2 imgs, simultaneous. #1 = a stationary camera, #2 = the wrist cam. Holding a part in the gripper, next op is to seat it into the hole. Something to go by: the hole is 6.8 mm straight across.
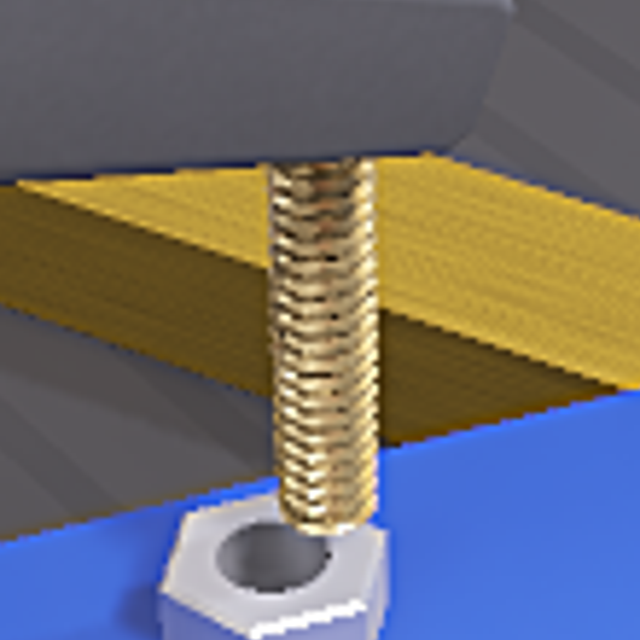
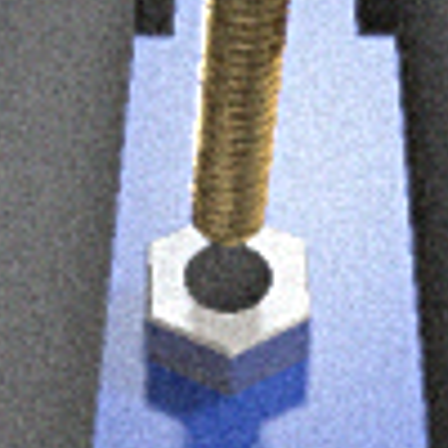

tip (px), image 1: (326, 506)
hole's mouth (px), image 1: (272, 556)
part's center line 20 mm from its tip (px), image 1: (321, 228)
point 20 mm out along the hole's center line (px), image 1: (258, 273)
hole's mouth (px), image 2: (228, 277)
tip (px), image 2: (227, 217)
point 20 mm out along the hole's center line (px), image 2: (230, 99)
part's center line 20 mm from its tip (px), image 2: (244, 36)
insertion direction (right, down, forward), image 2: [0.00, 0.70, 0.71]
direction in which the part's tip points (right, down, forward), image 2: [-0.06, 0.70, 0.71]
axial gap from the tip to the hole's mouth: 3 mm
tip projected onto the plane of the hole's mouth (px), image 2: (227, 241)
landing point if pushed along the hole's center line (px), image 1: (328, 543)

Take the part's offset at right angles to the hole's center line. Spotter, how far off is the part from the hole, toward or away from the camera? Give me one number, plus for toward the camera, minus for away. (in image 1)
-1 mm

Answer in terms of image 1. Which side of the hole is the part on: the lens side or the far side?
the far side

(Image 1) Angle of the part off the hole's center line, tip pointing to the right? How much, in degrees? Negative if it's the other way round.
-0.8

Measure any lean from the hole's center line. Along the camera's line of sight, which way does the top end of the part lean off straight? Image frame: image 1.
Toward the camera

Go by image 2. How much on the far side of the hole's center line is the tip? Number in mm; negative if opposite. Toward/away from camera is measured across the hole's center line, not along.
3
